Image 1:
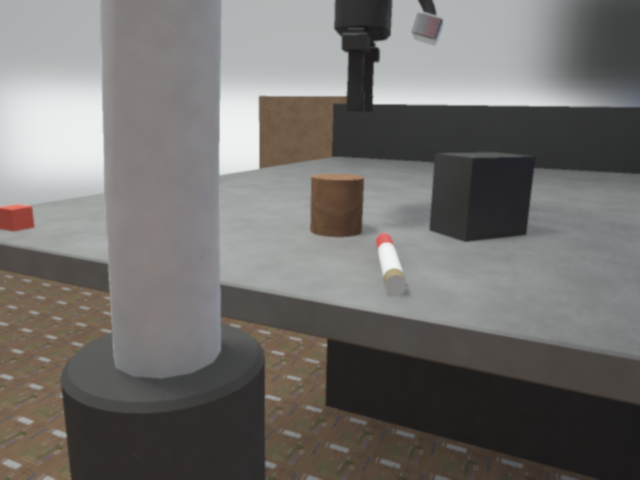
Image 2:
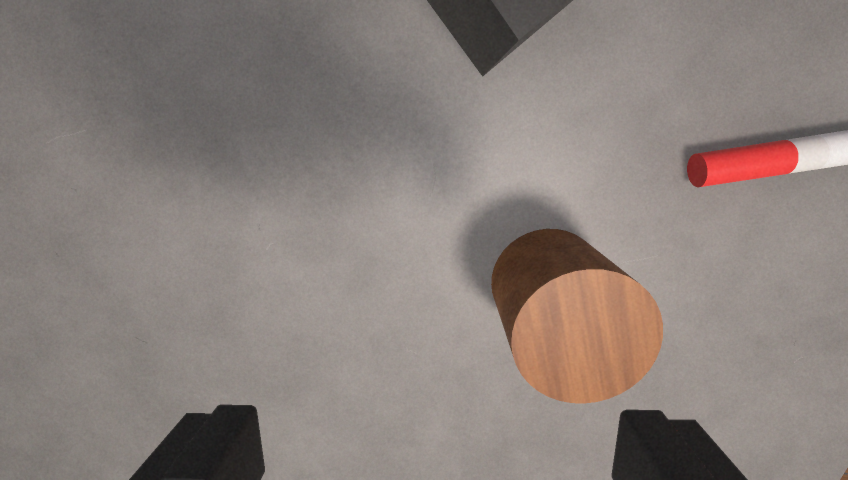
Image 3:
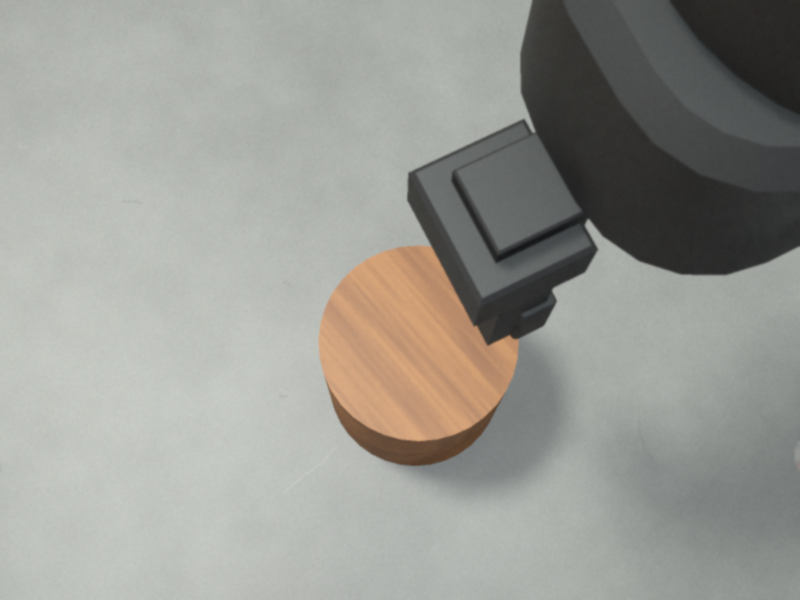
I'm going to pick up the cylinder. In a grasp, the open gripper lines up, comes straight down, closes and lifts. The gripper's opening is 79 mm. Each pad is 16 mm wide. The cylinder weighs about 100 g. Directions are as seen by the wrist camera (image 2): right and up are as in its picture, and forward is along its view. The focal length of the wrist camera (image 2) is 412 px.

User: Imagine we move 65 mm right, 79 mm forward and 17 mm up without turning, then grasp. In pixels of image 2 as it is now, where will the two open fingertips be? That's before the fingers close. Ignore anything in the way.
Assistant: (491, 307) and (684, 308)

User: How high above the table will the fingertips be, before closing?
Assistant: 52 mm

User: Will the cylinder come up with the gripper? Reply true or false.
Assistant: true
